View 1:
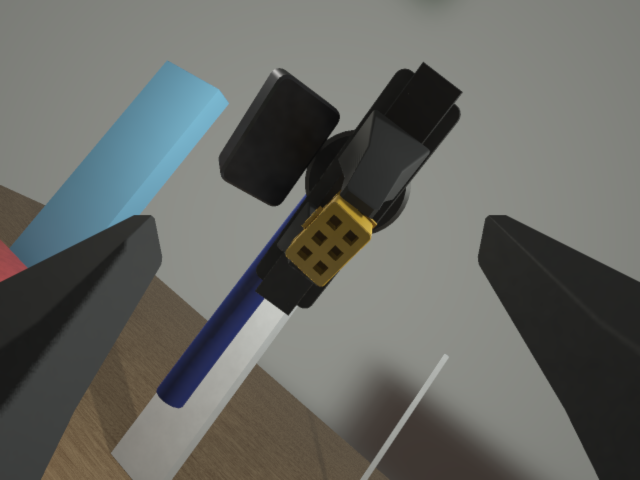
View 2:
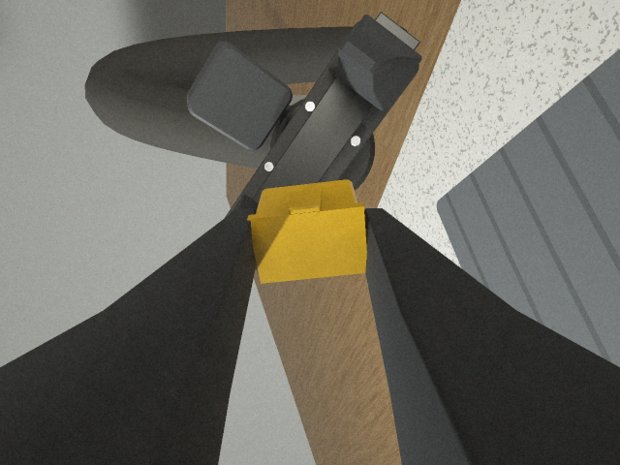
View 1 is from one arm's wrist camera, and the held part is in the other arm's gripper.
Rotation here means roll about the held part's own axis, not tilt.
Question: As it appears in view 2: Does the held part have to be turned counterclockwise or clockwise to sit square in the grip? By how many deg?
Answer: 6.9° clockwise
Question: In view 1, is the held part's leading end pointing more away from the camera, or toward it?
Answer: toward
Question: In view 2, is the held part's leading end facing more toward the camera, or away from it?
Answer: away
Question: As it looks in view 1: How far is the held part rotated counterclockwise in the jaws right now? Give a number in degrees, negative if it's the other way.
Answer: -6.9
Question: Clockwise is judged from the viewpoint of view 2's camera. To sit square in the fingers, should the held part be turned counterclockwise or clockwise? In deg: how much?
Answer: 6.9° clockwise
